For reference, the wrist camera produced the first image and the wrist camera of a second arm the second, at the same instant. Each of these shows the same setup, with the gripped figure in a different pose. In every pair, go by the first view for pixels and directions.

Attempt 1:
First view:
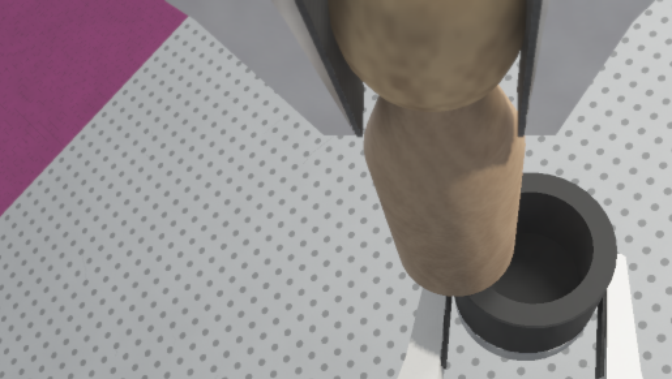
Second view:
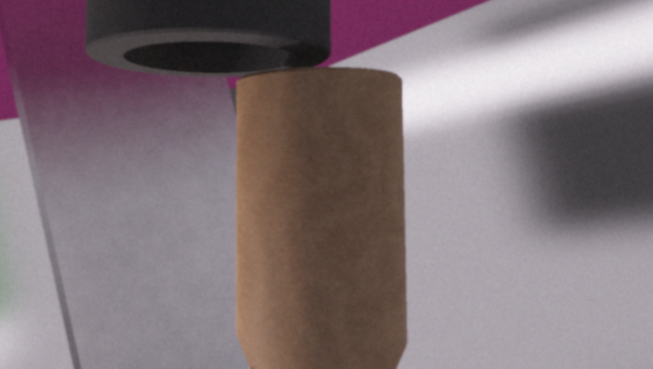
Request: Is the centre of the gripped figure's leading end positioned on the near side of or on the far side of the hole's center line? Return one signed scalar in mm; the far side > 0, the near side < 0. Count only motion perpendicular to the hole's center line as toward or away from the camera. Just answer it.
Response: -1
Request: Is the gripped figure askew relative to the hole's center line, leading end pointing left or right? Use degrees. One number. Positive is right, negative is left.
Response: 0
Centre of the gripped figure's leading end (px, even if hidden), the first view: (456, 242)
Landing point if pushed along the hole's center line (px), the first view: (456, 249)

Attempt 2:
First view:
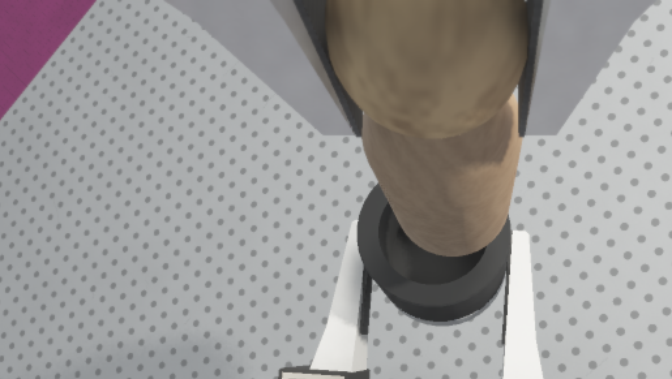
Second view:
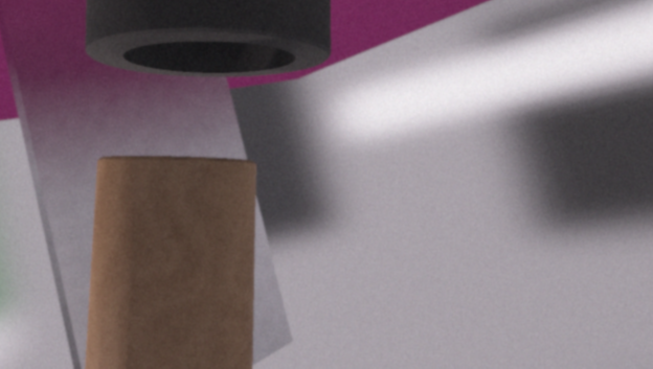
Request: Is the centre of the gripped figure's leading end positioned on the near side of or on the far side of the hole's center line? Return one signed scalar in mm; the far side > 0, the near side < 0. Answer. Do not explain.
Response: 1
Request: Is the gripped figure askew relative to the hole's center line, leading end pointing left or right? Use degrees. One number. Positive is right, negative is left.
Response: 0
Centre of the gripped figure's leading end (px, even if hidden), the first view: (452, 200)
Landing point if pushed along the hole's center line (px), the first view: (455, 223)

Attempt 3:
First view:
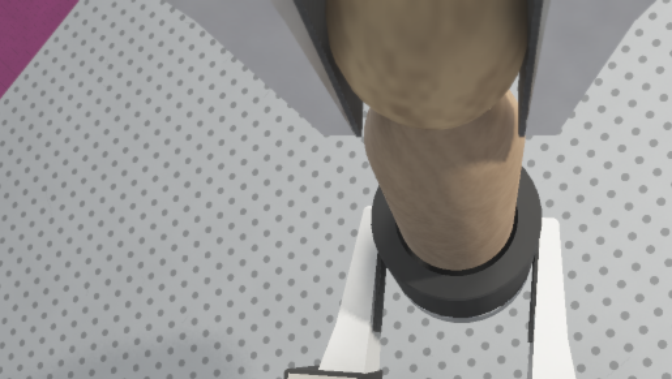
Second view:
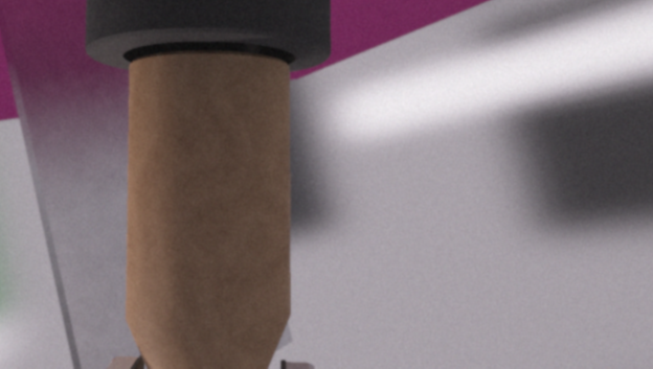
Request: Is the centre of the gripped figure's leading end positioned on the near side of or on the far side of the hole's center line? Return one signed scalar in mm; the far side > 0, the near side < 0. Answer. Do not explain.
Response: 0
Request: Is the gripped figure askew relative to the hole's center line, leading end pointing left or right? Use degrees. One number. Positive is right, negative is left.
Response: 0
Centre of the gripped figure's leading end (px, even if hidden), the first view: (456, 214)
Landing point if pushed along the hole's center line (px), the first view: (456, 216)
